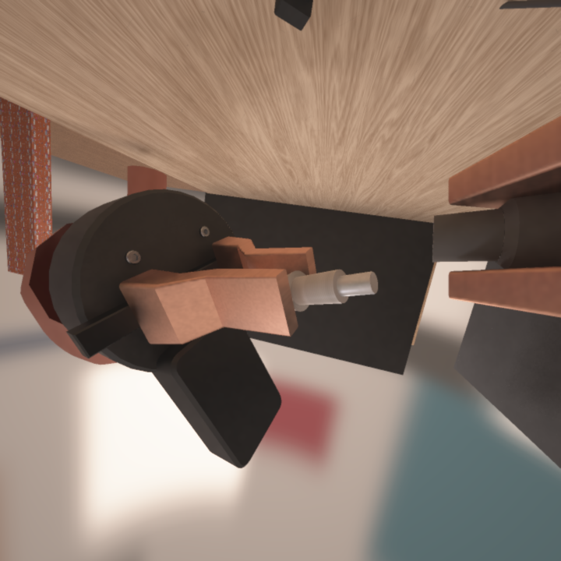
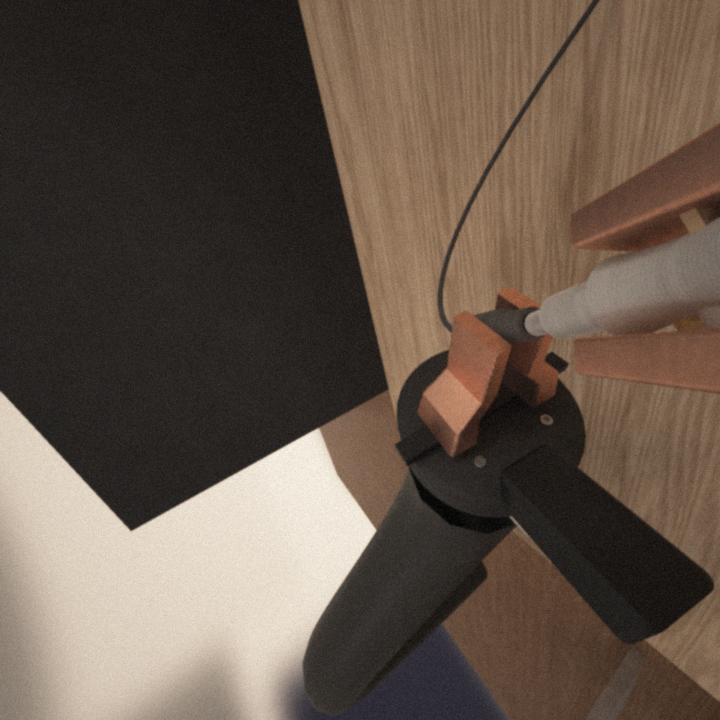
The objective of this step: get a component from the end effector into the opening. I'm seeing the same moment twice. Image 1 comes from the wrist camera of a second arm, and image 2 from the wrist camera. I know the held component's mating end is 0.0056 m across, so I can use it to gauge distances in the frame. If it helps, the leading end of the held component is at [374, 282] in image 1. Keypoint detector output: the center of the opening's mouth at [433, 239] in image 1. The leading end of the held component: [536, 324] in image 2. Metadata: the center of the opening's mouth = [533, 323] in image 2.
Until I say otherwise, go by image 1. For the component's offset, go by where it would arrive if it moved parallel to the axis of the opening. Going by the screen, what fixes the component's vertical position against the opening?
Bring it higher
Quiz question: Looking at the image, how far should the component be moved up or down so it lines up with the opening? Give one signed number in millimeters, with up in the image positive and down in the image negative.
+9.5 mm
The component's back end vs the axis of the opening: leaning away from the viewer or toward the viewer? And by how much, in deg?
8° away
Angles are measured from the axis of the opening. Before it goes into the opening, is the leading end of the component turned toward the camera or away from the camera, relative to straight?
toward
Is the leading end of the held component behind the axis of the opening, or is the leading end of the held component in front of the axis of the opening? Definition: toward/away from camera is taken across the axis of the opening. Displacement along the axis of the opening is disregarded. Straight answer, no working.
Behind
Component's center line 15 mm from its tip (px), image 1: [321, 288]
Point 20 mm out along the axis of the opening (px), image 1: [337, 244]
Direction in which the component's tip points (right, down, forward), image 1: [0.74, -0.12, -0.66]
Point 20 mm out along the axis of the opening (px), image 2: [608, 312]
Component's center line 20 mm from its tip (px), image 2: [611, 300]
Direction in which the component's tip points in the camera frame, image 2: [0.01, 0.06, 1.00]
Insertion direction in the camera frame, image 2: [-0.19, -0.01, 0.98]
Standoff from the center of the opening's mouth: 11.7 mm
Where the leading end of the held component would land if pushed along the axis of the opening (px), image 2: [501, 329]
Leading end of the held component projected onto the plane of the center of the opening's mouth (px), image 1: [431, 284]
